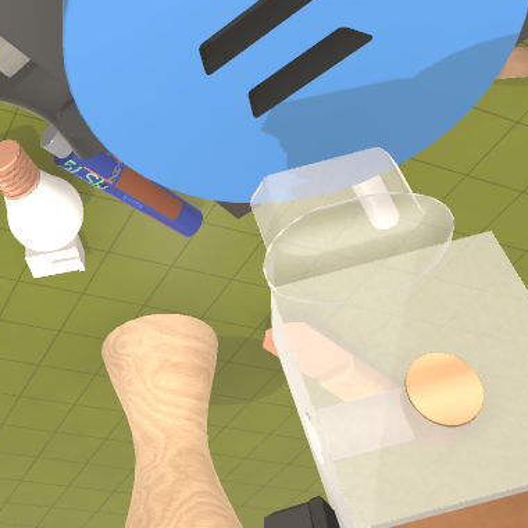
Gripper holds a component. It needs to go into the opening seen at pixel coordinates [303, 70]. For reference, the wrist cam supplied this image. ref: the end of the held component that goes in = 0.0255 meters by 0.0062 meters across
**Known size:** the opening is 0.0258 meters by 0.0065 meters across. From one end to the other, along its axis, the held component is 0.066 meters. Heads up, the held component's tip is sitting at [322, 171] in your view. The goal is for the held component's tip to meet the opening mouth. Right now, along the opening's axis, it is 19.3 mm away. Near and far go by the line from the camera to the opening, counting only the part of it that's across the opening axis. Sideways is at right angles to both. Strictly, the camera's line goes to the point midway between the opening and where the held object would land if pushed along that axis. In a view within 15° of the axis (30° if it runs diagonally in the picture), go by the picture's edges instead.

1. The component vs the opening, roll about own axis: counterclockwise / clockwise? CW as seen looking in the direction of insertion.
Clockwise

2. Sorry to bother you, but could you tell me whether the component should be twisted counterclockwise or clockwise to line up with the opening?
Counterclockwise

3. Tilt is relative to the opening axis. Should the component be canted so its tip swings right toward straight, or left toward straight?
Right

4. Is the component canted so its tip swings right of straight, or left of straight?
Left

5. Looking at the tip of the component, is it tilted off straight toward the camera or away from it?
Toward

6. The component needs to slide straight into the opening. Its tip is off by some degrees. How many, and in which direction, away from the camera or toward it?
10 degrees, toward the camera.

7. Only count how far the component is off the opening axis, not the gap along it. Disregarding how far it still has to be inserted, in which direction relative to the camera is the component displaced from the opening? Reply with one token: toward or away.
away

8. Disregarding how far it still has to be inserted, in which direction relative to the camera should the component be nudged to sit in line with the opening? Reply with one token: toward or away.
toward

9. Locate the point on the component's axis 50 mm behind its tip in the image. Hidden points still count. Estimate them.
[471, 493]

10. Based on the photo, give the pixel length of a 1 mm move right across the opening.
5.7

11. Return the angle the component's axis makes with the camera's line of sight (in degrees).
58°

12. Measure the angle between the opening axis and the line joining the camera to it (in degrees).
40°

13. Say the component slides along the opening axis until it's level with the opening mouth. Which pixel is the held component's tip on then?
[293, 98]

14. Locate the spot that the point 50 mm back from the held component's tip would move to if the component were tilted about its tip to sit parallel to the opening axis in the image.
[439, 478]
